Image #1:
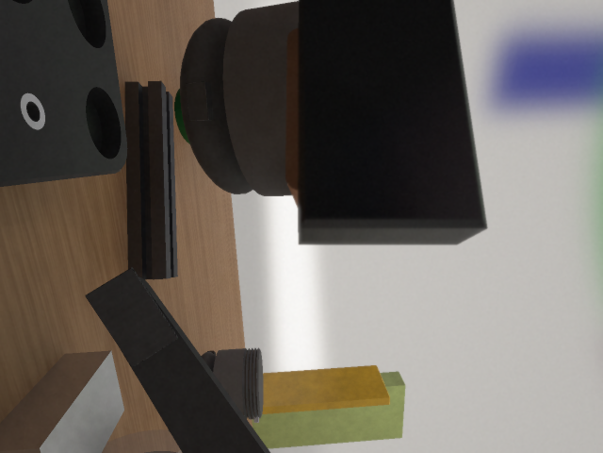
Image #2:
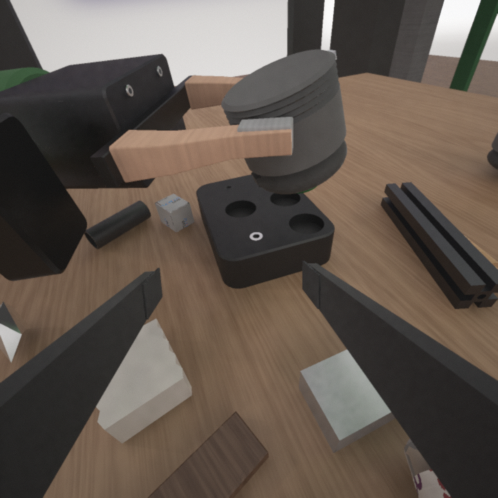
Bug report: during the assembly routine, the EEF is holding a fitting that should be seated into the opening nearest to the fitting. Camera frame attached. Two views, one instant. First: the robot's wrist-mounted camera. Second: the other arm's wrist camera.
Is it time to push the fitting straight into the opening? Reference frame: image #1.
Not yet. Tilt the fitting's back end 2° down in the image and 18° away from the camera, pivoting on its tip. Move the fitting 1.6 mm down in the image and 2.5 mm away from the camera. Then push it straight in.
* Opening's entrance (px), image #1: (105,124)
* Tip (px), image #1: (191,116)
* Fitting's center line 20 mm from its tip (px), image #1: (247,111)
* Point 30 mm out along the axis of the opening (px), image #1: (196,121)
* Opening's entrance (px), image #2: (306,223)
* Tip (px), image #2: (304,182)
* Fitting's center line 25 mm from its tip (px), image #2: (293,145)
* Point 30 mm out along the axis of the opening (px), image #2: (309,181)
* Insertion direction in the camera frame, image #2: [0.07, 0.75, 0.66]
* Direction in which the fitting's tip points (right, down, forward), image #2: [0.37, 0.64, 0.67]
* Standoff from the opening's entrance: 29.3 mm
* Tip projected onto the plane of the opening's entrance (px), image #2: (301,223)
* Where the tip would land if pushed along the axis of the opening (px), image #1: (100,119)
